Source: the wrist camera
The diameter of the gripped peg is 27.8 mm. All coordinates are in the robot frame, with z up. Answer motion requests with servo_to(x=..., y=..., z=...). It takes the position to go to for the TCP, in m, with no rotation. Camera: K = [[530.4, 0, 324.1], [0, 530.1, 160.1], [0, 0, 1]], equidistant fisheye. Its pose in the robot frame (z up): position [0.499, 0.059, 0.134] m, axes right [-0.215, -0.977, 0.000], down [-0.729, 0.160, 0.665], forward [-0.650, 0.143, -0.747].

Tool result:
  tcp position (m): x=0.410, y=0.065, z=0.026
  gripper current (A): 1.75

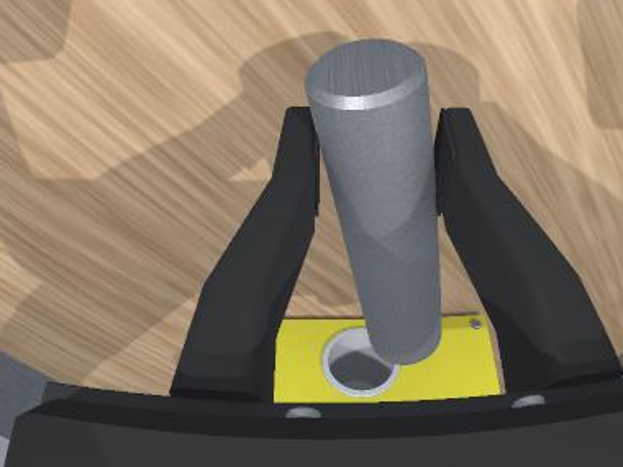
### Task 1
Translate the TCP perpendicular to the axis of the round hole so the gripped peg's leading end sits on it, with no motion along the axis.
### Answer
servo_to(x=0.413, y=0.080, z=0.019)
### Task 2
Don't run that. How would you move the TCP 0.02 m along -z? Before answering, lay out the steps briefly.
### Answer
Now at x=0.410, y=0.065, z=0.026
Move by x=0.000, y=0.000, z=-0.020
x: 0.410 + 0.000 = 0.410
y: 0.065 + 0.000 = 0.065
z: 0.026 - 0.020 = 0.006
Final answer: servo_to(x=0.410, y=0.065, z=0.006)
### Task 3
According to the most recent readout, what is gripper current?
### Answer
1.75 A
